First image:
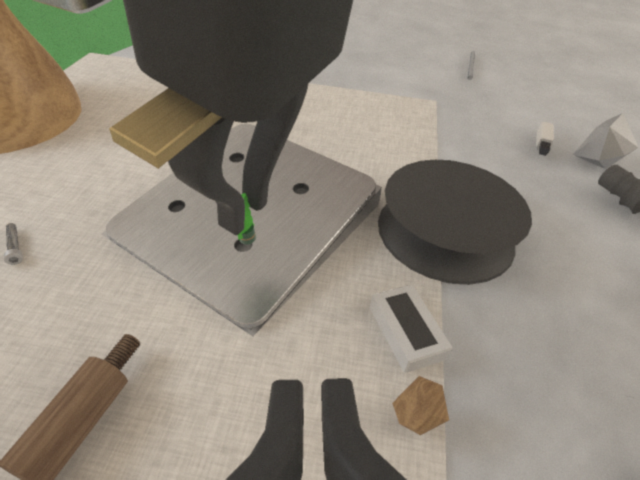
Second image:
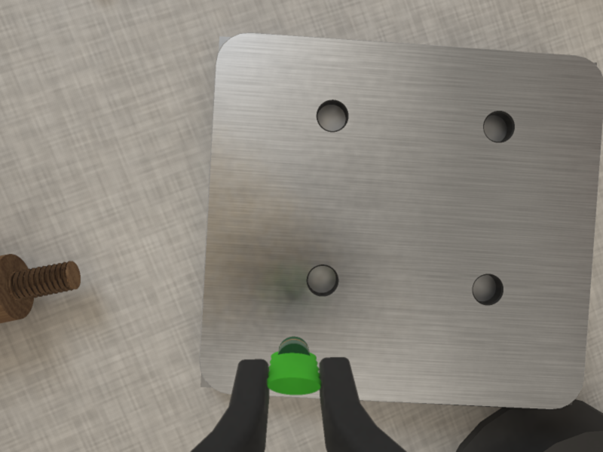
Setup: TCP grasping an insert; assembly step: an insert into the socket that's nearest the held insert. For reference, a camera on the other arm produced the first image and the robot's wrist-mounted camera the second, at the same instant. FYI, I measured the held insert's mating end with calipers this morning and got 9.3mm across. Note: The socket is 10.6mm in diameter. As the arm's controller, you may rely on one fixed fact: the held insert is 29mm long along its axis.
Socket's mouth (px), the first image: (243, 244)
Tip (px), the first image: (248, 238)
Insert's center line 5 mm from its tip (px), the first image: (246, 232)
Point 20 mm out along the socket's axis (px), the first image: (238, 223)
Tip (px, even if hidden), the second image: (293, 351)
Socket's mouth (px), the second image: (322, 280)
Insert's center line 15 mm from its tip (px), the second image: (293, 367)
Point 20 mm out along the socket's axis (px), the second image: (327, 290)
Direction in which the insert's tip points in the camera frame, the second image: [-0.02, 0.04, 1.00]
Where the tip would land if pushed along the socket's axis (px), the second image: (293, 326)
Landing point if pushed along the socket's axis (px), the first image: (254, 267)
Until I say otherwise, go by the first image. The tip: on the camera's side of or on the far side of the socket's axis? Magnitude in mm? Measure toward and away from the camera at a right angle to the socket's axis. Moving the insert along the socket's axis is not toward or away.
19.5 mm to the camera's side
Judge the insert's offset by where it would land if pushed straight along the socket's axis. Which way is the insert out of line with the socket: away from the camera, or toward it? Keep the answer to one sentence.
It is out of line toward the camera.
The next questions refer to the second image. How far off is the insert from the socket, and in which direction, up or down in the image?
16.8 mm down
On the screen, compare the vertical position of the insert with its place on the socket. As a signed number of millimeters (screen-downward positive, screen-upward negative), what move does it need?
-16.8 mm
